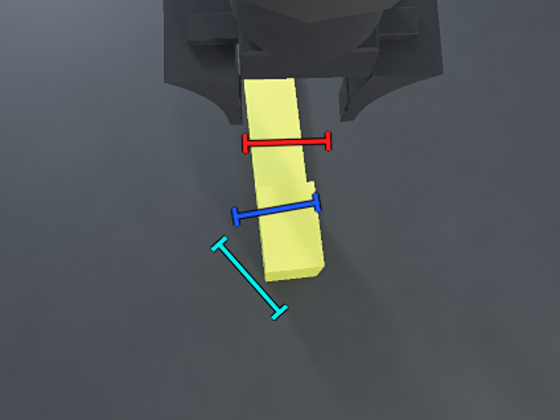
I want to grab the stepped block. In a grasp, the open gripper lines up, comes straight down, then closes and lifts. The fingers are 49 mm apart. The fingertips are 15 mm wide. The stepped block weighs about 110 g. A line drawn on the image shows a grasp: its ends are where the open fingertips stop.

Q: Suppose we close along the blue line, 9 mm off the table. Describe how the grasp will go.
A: It's held firmly, and lifts cleanly.
